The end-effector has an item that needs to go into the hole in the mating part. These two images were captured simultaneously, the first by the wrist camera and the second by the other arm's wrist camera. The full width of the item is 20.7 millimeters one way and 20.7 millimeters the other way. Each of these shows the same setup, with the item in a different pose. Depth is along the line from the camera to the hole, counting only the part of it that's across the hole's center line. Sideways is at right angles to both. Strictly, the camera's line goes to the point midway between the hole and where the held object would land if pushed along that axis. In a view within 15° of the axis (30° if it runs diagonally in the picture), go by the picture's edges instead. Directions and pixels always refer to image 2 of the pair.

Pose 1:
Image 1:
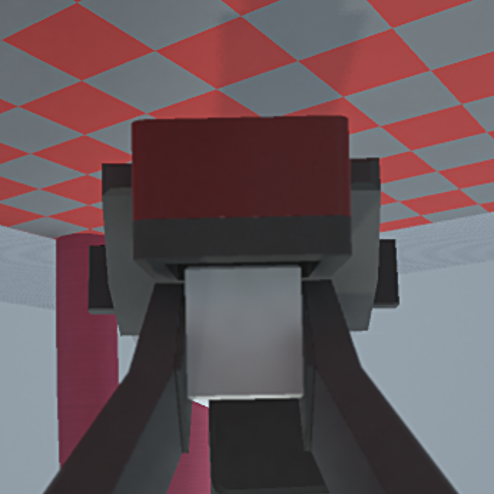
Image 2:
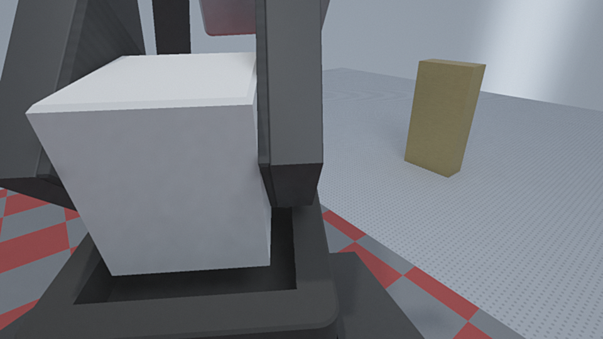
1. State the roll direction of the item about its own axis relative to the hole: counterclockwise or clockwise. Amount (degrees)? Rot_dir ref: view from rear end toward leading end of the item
0 degrees
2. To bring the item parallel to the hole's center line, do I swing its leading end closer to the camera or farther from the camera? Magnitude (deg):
0 degrees
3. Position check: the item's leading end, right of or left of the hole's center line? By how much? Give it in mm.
0 mm
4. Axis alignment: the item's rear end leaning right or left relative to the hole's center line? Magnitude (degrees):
0 degrees
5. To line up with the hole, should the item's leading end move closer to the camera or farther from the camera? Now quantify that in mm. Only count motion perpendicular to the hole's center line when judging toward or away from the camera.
0 mm

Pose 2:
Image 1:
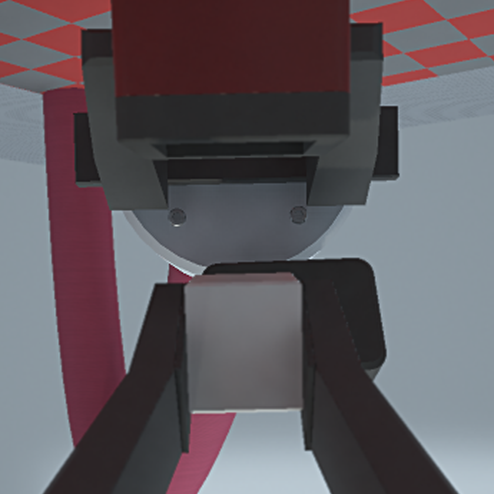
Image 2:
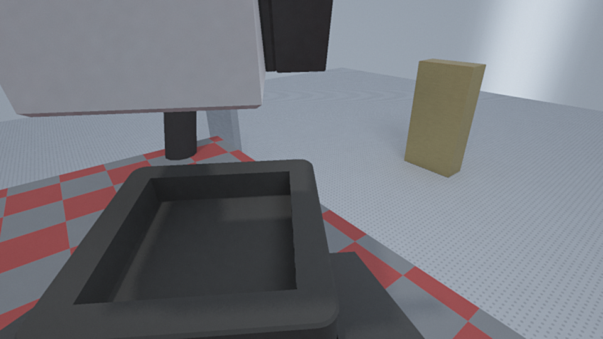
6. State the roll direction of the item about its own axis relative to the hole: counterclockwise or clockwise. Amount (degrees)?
0 degrees
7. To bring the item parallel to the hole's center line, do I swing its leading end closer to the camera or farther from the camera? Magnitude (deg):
0 degrees
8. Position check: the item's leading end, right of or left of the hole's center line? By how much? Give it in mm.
0 mm
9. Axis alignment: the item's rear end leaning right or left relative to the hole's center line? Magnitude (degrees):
0 degrees
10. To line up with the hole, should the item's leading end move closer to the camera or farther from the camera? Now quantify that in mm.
2 mm farther

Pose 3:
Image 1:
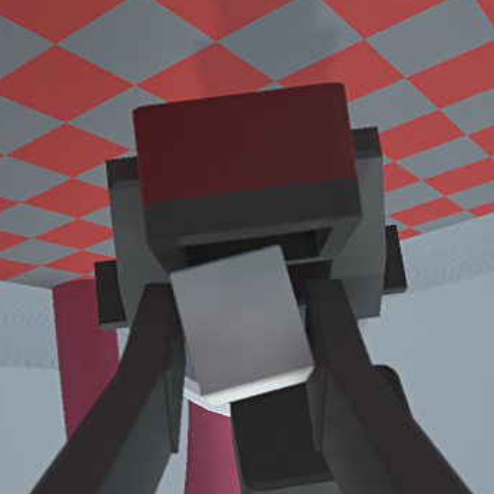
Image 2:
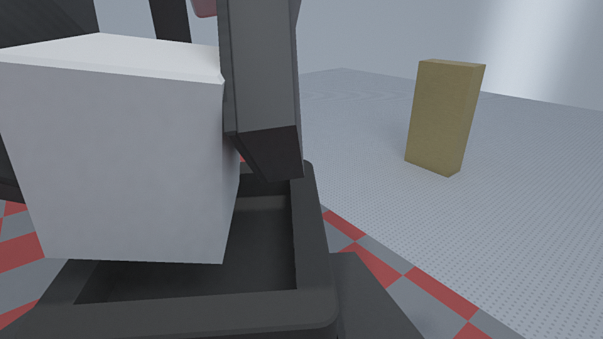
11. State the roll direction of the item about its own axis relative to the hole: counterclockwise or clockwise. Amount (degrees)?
0 degrees
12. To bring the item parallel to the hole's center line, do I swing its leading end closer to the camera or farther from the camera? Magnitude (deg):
1 degree farther
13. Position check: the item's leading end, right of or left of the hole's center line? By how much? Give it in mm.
6 mm left
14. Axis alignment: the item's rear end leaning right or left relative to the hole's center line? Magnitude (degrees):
9 degrees right

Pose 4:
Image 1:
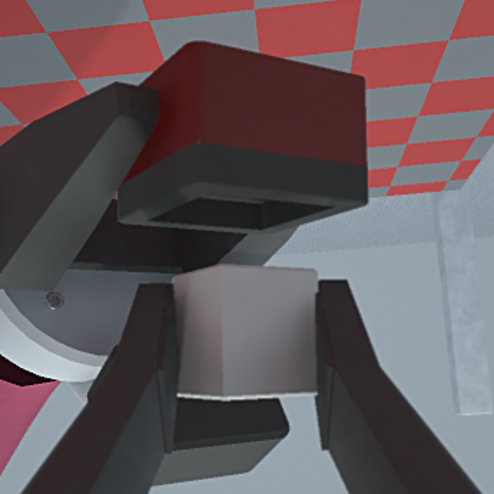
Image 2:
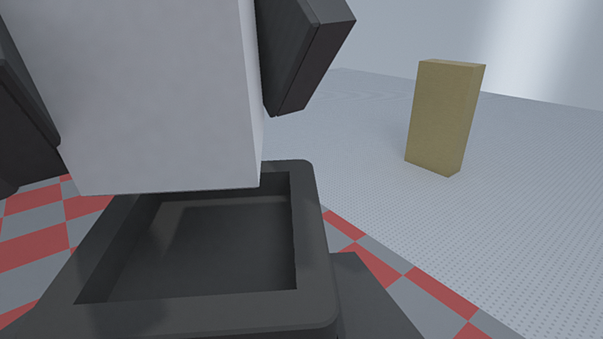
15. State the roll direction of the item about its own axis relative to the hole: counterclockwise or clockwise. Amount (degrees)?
0 degrees
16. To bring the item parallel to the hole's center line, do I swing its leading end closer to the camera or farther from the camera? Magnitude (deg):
0 degrees
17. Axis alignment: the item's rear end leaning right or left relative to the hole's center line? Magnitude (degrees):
0 degrees
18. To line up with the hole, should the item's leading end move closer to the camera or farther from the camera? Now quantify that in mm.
2 mm closer

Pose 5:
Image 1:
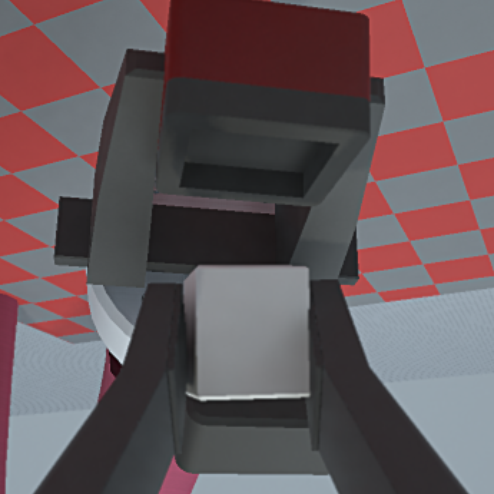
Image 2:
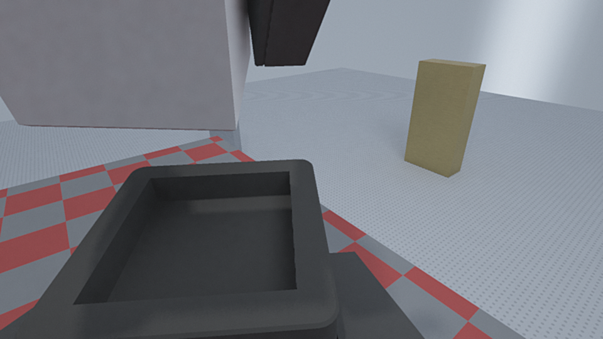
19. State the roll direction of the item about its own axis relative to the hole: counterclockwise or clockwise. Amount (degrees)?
1 degree clockwise
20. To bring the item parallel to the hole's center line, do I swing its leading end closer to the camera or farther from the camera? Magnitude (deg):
10 degrees closer
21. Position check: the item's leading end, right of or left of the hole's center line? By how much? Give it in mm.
1 mm left
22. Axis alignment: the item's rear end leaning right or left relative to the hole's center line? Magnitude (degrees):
1 degree right
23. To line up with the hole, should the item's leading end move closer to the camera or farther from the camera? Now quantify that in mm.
1 mm closer
